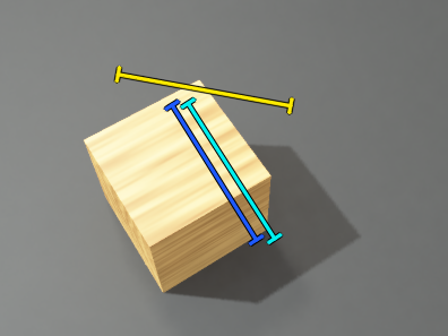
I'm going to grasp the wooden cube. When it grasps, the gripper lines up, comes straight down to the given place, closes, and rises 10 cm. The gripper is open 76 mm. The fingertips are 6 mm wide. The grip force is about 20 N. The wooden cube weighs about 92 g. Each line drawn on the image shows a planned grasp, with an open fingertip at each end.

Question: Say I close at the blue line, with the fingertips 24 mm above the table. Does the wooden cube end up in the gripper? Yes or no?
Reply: Yes
